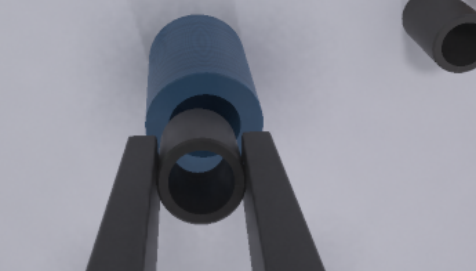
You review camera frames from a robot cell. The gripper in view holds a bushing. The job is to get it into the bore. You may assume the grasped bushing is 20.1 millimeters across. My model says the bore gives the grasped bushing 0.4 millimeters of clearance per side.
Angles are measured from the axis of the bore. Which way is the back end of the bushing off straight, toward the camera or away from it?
Toward the camera, by 15.1°.

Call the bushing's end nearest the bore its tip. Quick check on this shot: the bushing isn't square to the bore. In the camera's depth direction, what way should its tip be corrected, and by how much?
Toward the camera, 15.1°

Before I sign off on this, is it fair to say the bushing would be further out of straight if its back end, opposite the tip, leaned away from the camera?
No

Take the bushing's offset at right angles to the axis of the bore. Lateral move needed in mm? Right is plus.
2.3 mm

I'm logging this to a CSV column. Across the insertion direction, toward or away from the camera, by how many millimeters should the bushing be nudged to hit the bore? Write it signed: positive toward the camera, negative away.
-2.4

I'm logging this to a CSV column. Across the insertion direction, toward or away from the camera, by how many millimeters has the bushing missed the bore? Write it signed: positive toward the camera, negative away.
2.4
